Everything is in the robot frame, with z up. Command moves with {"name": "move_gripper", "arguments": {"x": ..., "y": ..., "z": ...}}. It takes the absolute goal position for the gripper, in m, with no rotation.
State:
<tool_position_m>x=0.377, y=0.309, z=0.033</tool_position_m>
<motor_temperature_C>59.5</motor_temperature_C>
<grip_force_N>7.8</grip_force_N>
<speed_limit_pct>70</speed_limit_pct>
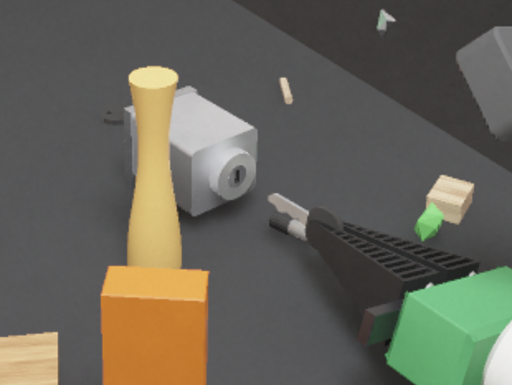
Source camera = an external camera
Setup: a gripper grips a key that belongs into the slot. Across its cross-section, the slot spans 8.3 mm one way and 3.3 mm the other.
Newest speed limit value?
70%

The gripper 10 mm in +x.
{"name": "move_gripper", "arguments": {"x": 0.387, "y": 0.309, "z": 0.033}}
